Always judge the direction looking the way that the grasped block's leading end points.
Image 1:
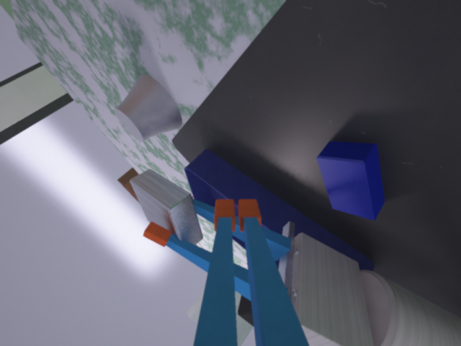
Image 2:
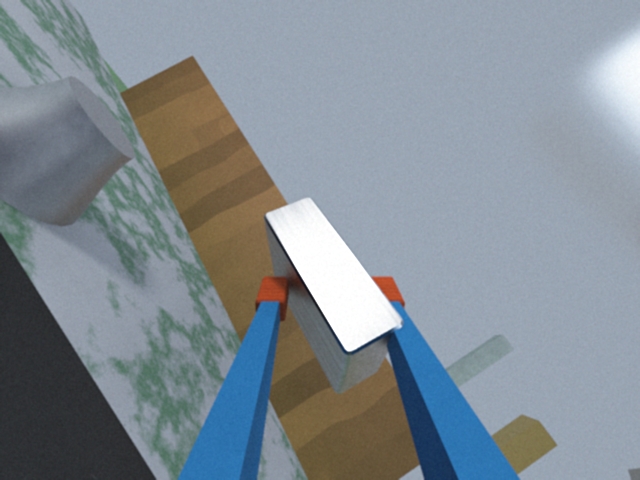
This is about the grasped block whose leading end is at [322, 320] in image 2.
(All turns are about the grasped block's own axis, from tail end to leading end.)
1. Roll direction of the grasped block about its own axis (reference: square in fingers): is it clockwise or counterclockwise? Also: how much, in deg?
counterclockwise, 28°
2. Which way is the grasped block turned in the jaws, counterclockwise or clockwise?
counterclockwise
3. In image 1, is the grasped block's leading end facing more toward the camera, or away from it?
toward
